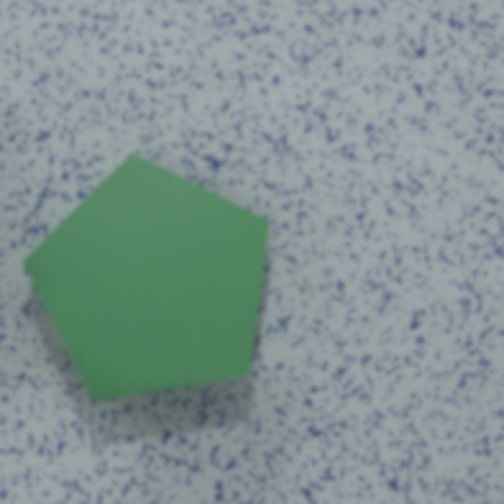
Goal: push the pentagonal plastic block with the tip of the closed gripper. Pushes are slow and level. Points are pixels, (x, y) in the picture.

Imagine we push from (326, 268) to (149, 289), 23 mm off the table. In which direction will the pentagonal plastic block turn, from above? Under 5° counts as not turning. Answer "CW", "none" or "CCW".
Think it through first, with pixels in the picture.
In the picture, it goes mostly left.
The center of mass is at (153, 285).
The push's line passes through the center of mass.
Pushing left, through the center of mass, slides it with almost no turn.
Answer: none
